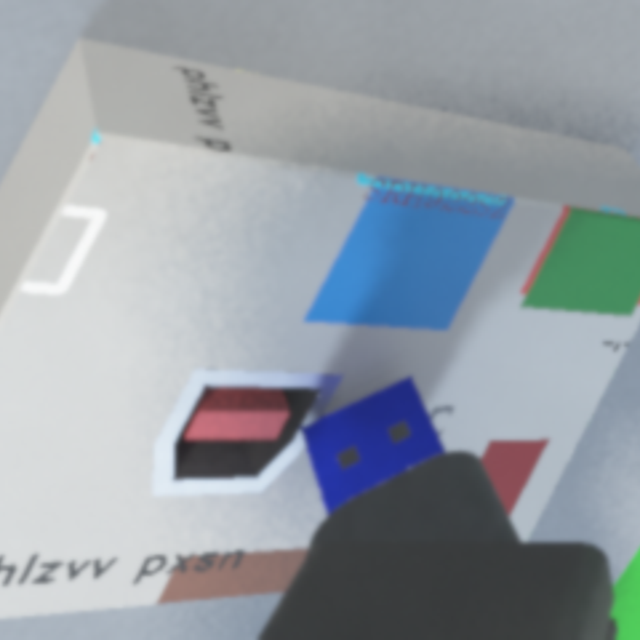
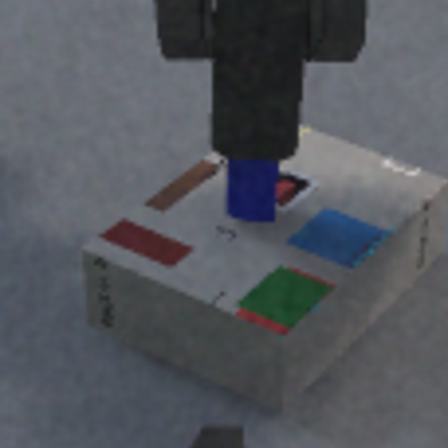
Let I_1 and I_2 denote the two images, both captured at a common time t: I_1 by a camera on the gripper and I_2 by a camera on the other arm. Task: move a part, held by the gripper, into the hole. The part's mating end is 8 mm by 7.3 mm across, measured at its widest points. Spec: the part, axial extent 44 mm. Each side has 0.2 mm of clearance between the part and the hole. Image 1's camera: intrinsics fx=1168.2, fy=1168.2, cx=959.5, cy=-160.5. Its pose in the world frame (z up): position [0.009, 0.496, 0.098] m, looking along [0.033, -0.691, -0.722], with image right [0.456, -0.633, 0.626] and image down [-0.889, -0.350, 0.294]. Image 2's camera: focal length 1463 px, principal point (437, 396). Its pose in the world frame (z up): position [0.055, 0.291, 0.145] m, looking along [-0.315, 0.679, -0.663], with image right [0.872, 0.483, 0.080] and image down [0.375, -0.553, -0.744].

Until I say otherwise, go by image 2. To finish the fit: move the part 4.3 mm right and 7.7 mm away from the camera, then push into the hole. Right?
Not yet. Tilt the part's tail end 3° left, pivoting on its leading end. Twist it 36° clockwise, as seen from its tail end. Then make that move, and push it straight in.
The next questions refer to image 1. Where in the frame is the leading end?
(365, 434)
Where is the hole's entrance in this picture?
(240, 432)
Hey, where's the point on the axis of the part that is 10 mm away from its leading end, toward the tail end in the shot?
(399, 520)
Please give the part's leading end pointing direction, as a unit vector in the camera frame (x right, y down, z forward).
[-0.62, -0.24, 0.75]
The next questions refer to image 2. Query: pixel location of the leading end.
(249, 207)
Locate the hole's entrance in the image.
(277, 186)
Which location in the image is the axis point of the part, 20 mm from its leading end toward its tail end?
(256, 92)
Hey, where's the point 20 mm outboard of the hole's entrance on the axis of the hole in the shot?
(278, 74)
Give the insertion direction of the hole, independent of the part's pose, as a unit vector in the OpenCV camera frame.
[-0.08, 0.74, 0.66]
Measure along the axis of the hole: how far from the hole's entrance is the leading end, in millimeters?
1.3 mm
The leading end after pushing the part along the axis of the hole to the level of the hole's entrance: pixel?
(249, 214)
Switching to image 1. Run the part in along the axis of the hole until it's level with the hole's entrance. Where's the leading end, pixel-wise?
(361, 424)
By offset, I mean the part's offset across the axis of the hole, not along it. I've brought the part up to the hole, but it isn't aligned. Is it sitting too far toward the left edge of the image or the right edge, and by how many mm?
The right edge, 7.4 mm
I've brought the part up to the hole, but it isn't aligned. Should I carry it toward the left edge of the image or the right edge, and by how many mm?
The left edge, 7.4 mm
